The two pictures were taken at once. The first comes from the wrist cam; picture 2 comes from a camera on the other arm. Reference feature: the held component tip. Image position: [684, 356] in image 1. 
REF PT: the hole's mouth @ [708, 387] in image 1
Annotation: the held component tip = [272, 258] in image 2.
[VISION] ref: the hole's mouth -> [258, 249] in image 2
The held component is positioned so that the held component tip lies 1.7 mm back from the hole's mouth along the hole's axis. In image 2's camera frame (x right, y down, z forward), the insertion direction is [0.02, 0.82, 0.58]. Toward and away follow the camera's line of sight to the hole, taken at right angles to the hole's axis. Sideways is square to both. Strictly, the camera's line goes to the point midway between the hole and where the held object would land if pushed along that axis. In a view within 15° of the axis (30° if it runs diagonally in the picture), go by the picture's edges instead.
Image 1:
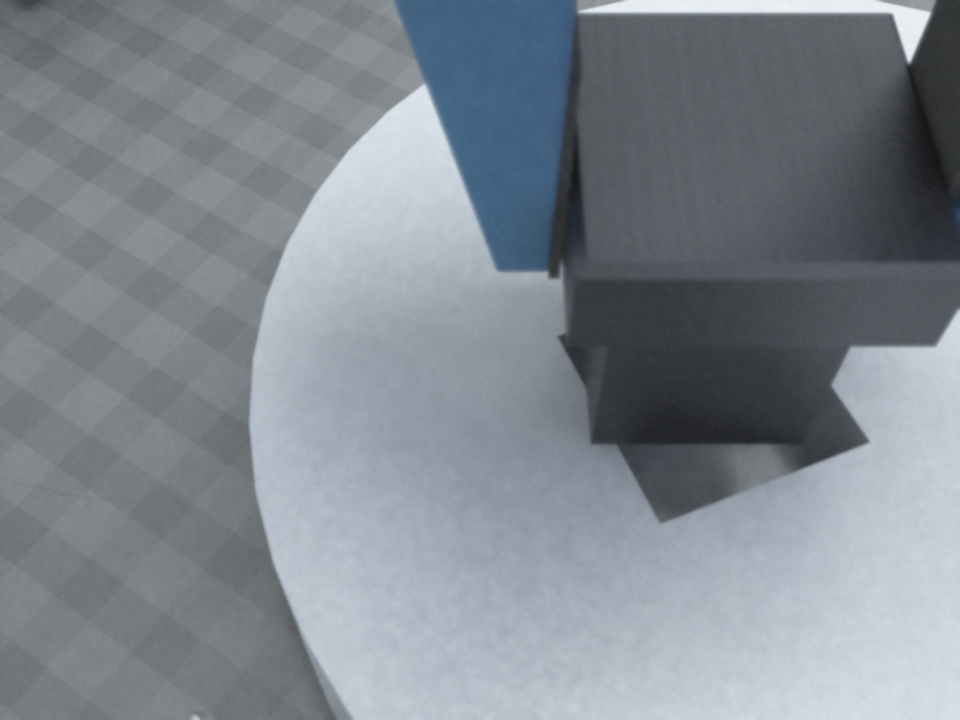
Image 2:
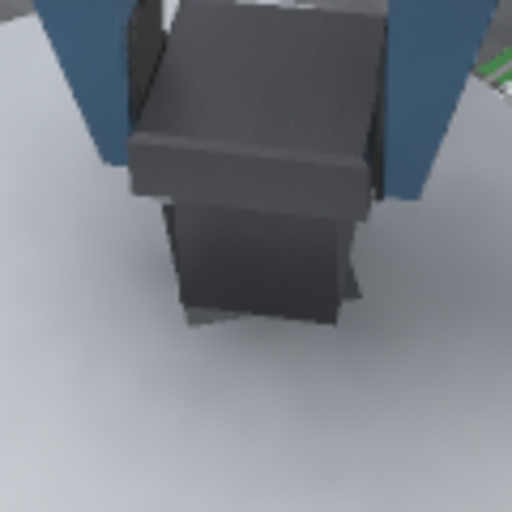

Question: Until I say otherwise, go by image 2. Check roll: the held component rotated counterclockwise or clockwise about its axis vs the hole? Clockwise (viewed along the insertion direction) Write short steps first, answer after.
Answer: Across its tip, its midline runs from [197, 248] to [347, 267]
Matched to the hole, that would run from [196, 270] to [346, 246]
So it's rolled about 22° clockwise
Answer: Clockwise

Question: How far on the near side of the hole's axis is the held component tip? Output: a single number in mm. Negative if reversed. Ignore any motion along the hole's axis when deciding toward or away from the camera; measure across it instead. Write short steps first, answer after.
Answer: Image 2: tip at [272, 258], hole at [258, 249]
Image 1: tip at [684, 356], hole at [708, 387]
Let g be the gap along the axis, d the offset away from image 2's camera, and s the offset to the right in image 2
s ≈ 2.1 mm
In image 2 it looks -1.4 mm out along the axis: 0.7 g + 0.71 d = -1.4
In image 1 it looks 2.6 mm out along the axis: 0.56 g - 0.69 d - 0.46 s = 2.6
Solving: g = 1.8 mm, d = -3.7 mm
Answer: +3.7
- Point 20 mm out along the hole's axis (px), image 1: [743, 283]
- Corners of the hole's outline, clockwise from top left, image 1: [557, 336], [751, 269], [870, 442], [660, 524]
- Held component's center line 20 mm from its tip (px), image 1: [715, 248]
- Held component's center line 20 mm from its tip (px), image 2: [270, 161]
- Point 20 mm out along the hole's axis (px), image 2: [256, 154]
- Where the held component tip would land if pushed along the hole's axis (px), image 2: [272, 266]
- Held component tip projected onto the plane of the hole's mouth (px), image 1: [682, 364]
